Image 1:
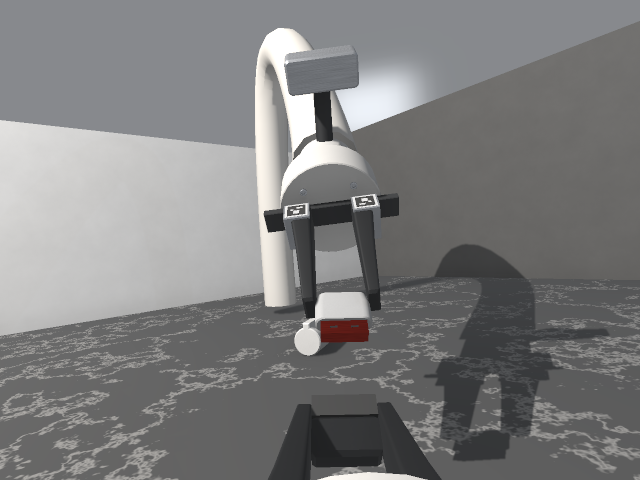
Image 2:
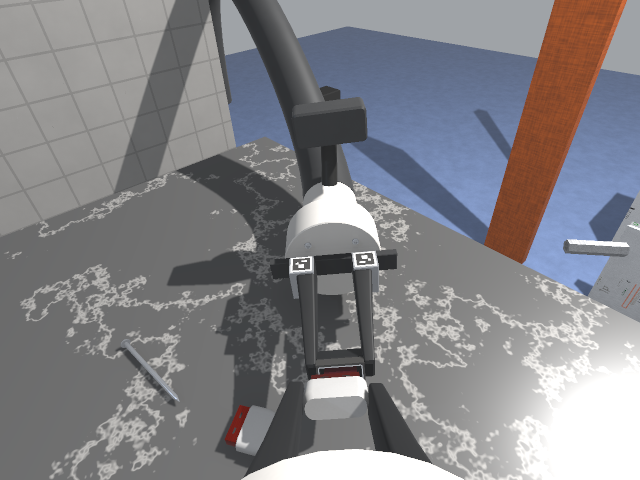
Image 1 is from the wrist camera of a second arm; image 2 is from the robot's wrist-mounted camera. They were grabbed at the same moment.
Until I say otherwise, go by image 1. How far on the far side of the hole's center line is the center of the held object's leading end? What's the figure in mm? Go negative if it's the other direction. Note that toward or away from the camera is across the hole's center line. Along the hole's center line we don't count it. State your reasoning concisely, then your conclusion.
Image 1: leading end at (344, 337), hole at (343, 402)
Image 2: leading end at (335, 380), hole at (340, 373)
Let g be the gap along the axis, d the offset away from image 1's camera, and s the offset to the right in image 1
s ≈ 2.4 mm
In image 1 it looks 27.5 mm out along the axis: 0.85 g - 0.53 d = 27.5
In image 2 it looks 2.8 mm out along the axis: 0.38 g + 0.92 d = 2.8
Solving: g = 27.2 mm, d = -8.2 mm
Answer: -8.2
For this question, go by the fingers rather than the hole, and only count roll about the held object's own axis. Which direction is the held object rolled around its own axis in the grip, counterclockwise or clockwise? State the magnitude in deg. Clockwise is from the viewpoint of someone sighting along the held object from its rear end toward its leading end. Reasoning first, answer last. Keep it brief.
Across its leading end, its midline runs from (320, 338) to (368, 337)
Square in the fingers, that would run from (320, 339) to (368, 335)
So it's rolled about 6° counterclockwise
Answer: counterclockwise, 6 degrees
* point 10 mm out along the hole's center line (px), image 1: (342, 381)
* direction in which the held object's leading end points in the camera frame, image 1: [0.01, 0.57, -0.82]
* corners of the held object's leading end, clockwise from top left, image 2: (311, 374), (359, 371), (360, 385), (312, 388)
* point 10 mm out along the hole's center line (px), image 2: (340, 381)
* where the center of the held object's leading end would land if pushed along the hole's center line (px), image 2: (335, 358)
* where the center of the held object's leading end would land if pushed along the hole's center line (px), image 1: (348, 390)
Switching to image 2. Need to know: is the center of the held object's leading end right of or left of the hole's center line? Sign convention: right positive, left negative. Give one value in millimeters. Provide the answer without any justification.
-2.5
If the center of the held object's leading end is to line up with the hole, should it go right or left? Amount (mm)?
right, 2.5 mm
